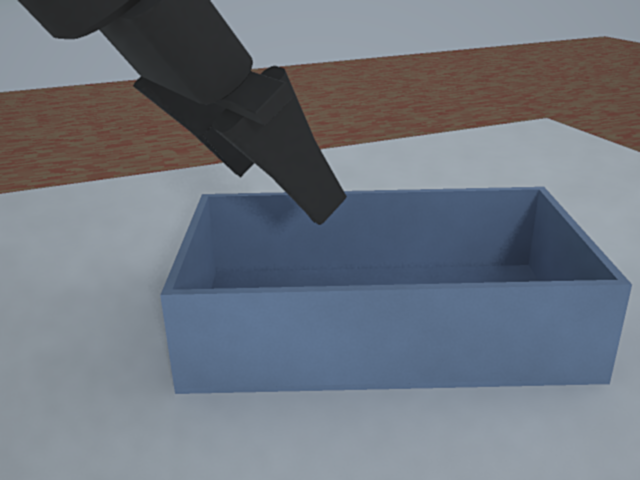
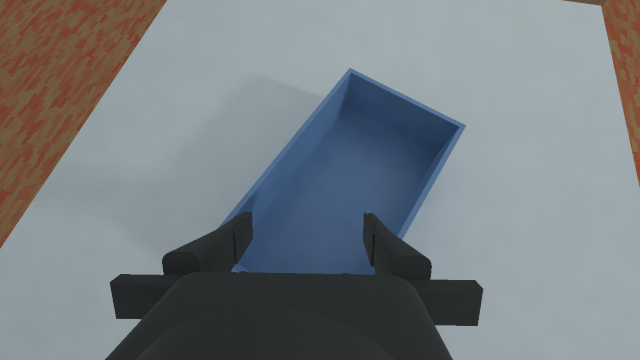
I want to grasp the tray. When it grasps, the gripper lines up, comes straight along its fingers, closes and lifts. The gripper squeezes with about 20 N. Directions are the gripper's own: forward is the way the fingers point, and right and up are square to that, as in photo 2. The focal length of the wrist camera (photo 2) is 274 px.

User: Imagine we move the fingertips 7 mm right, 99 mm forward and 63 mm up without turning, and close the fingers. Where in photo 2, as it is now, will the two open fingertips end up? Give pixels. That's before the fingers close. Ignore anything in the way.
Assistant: [285, 116] and [358, 117]

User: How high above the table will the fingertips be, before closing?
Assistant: 30 mm

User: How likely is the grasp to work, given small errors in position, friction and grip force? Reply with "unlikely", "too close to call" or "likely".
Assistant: likely
